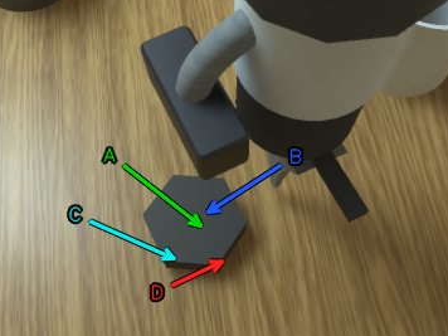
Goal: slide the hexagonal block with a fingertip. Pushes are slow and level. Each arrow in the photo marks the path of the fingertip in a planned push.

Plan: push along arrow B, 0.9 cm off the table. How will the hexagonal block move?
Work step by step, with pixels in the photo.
The push goes from [280, 165] to [208, 211].
In the photo, it goes mostly left.
The center of mass is at [195, 222].
The push's line passes through the center of mass.
Pushing left, through the center of mass, slides it with almost no turn.
Answer: It slides along with almost no turn.
